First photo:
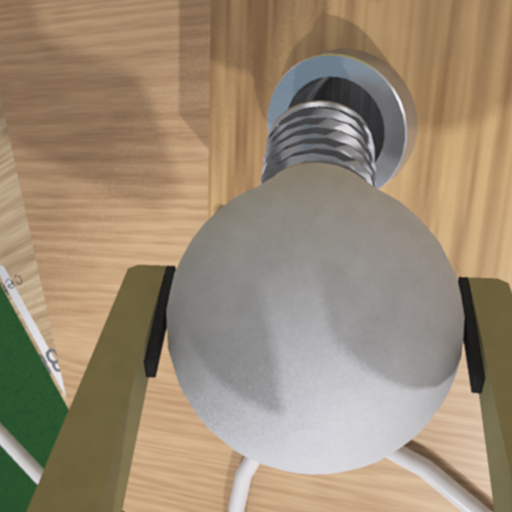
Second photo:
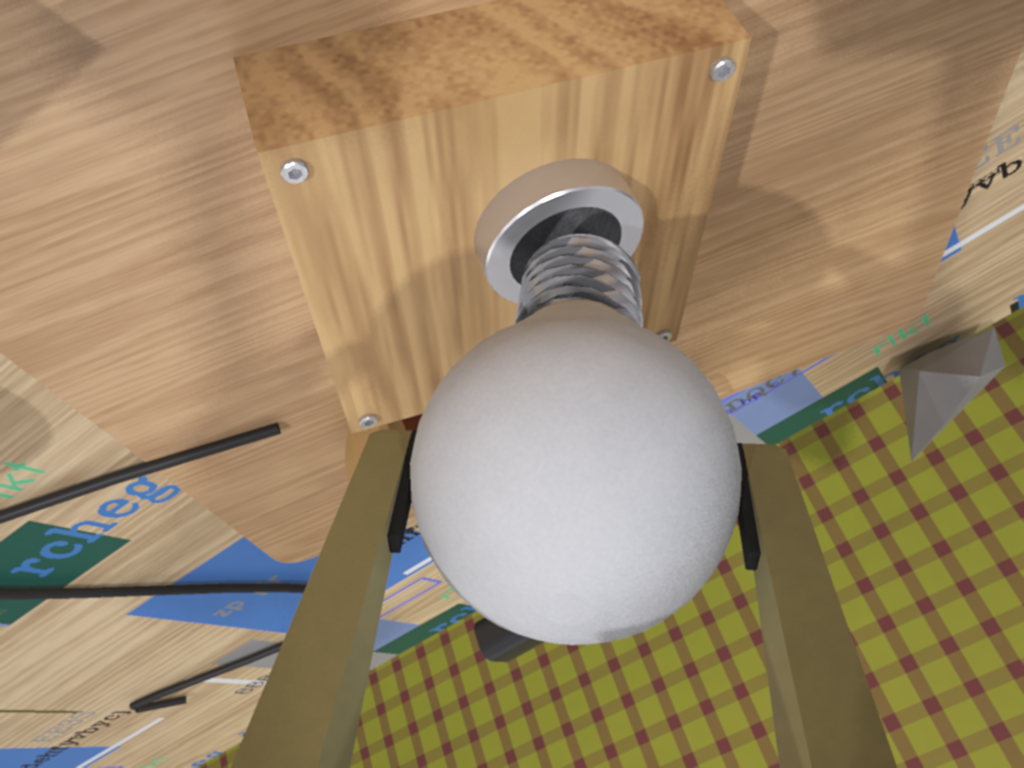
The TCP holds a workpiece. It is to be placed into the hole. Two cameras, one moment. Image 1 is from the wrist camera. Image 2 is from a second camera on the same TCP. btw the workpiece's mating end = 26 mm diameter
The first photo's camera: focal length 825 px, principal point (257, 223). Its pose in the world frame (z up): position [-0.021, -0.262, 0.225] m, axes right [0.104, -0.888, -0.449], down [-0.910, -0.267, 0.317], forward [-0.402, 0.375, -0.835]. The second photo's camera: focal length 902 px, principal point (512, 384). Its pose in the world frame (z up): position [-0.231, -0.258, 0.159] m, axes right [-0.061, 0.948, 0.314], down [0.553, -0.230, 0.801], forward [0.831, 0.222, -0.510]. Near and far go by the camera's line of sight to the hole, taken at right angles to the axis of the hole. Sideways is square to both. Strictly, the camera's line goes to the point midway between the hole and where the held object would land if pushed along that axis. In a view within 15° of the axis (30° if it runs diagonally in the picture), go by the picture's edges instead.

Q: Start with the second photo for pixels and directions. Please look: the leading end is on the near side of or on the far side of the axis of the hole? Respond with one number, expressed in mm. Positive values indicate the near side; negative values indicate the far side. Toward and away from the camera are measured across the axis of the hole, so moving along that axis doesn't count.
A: +1.2
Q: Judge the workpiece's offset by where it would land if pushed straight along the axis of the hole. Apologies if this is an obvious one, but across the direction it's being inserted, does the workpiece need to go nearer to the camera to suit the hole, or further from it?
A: further
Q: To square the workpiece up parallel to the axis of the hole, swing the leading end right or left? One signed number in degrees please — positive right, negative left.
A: -15
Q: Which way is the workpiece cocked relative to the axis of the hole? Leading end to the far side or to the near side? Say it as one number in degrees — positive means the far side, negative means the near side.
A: +25
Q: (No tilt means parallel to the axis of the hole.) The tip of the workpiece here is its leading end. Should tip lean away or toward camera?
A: toward
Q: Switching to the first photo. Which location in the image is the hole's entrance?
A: (333, 129)
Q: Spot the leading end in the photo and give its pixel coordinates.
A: (319, 144)
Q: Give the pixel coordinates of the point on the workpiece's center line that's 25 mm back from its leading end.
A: (317, 209)
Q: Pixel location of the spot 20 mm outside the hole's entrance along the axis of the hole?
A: (301, 149)
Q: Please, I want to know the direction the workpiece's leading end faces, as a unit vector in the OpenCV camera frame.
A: [0.08, -0.64, 0.77]
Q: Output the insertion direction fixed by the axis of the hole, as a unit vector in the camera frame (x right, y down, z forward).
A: [0.45, -0.32, 0.84]
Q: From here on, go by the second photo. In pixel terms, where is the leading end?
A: (580, 282)
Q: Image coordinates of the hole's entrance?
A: (566, 250)
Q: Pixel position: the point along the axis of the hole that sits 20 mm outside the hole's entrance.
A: (598, 319)
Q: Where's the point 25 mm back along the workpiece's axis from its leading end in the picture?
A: (577, 353)
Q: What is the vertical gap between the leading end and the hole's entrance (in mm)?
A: 10.3
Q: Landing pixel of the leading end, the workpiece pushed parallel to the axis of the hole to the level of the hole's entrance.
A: (563, 248)
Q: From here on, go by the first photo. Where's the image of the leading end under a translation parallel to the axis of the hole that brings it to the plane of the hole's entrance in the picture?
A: (335, 134)
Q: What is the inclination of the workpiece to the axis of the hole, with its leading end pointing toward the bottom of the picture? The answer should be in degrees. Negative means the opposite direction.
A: -28
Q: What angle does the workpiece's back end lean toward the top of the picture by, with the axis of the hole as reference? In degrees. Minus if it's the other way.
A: -28
